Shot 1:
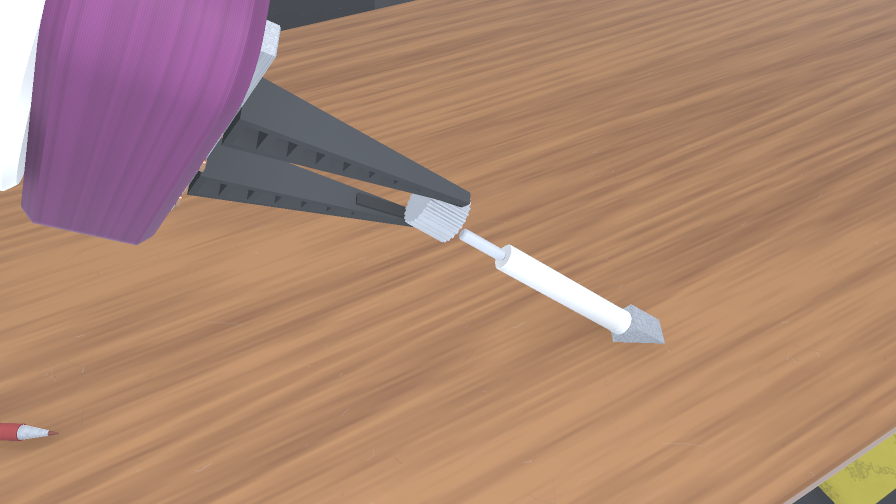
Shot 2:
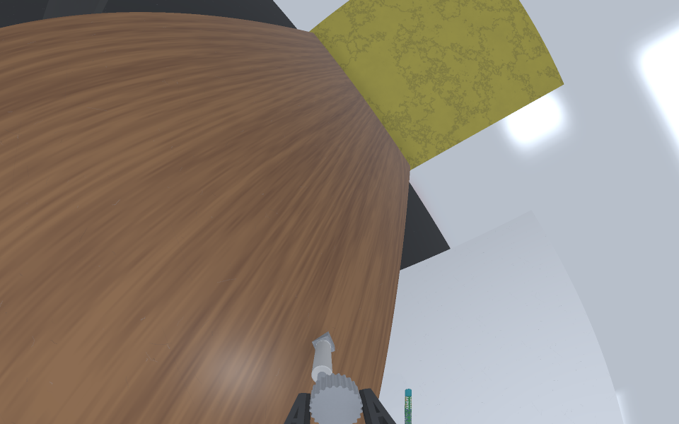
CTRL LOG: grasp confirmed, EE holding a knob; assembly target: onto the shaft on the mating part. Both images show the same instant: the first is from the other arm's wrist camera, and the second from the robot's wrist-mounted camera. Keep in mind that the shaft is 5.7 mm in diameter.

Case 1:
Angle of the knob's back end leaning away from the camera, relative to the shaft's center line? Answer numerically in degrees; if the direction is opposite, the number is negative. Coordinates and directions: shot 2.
0
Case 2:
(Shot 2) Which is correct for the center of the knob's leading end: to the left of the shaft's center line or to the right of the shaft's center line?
Right
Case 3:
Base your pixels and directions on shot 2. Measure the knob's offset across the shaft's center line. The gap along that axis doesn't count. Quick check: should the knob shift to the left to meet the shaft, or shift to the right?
It should shift to the left.
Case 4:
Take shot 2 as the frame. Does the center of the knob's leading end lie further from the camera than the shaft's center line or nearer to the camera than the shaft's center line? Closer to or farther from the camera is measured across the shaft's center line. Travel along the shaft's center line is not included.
Nearer
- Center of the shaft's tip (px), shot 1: (461, 233)
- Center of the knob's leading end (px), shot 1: (454, 218)
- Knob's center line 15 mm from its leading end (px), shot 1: (427, 202)
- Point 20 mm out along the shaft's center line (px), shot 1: (426, 213)
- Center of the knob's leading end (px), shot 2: (335, 394)
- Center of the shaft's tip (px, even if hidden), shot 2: (321, 389)
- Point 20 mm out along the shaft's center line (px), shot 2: (320, 403)
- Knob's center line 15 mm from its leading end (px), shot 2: (335, 405)
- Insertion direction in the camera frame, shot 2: [-0.04, 0.23, 0.97]
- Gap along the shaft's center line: 9.6 mm
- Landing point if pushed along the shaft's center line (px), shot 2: (334, 387)
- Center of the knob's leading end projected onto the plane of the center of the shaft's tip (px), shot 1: (471, 227)
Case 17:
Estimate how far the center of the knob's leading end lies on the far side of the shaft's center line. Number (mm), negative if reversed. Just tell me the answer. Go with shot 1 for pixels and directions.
-5.7
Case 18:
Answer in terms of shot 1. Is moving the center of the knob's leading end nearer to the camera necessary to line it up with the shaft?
No
